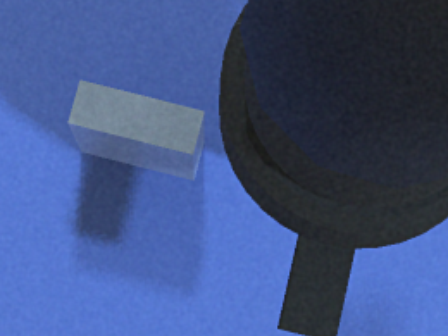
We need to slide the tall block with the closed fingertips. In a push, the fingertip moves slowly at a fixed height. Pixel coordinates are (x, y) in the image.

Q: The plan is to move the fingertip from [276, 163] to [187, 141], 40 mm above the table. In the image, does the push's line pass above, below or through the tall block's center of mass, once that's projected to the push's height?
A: Through it

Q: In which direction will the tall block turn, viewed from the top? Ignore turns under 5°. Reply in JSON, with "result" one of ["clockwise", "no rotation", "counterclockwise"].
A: {"result": "no rotation"}
